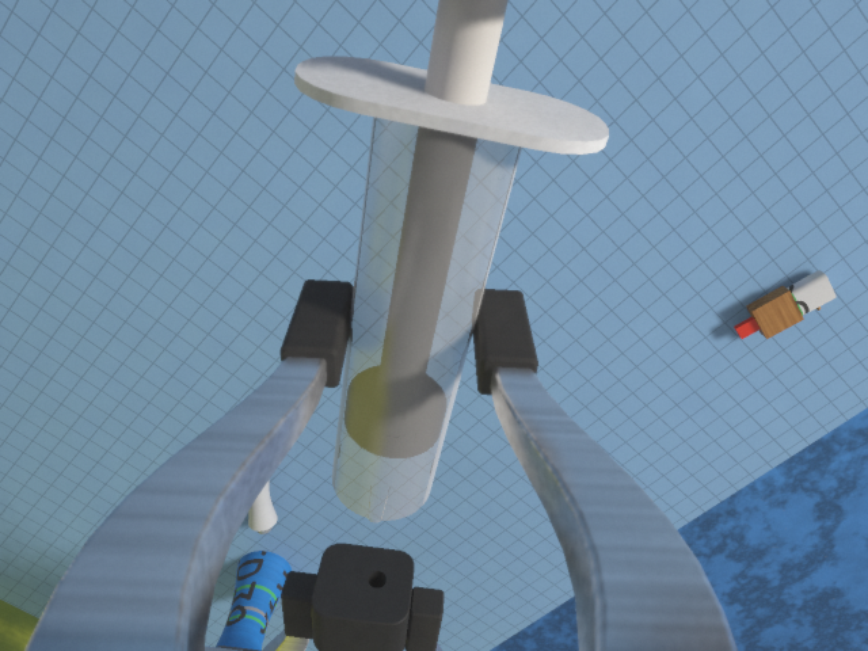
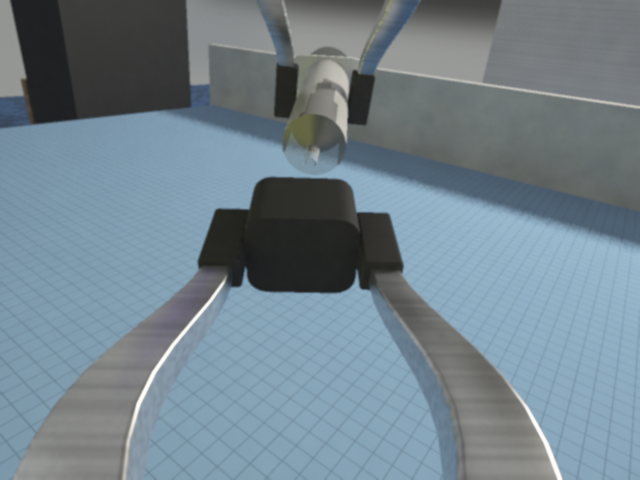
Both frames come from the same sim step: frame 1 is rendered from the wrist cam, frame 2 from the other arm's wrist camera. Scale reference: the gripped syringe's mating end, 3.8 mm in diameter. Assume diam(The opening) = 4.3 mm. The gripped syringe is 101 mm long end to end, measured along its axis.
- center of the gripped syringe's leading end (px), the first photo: (374, 516)
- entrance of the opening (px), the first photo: (377, 579)
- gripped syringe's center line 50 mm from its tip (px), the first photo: (411, 324)
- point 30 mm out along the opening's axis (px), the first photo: (382, 498)
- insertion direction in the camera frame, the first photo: [-0.09, 0.81, 0.58]
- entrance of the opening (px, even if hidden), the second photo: (315, 216)
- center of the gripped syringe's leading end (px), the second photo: (310, 162)
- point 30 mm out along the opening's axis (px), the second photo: (314, 161)
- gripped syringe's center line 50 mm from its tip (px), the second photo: (321, 107)
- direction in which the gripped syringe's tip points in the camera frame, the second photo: [-0.07, 0.57, -0.82]
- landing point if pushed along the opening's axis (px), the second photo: (310, 210)
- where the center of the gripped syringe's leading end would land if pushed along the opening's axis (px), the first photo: (370, 584)
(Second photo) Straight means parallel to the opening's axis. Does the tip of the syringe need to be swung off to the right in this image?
Yes.
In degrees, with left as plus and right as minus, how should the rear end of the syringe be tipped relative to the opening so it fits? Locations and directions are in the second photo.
+5°
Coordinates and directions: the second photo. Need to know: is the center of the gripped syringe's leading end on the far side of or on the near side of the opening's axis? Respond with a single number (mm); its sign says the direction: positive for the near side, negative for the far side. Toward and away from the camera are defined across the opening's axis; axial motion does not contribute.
1.5
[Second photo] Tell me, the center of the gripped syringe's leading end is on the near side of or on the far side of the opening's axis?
near side
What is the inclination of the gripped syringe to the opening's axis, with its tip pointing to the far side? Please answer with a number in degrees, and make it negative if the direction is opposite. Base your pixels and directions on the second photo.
-1
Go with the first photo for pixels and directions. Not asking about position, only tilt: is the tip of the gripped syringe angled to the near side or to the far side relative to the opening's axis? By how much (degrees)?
0°
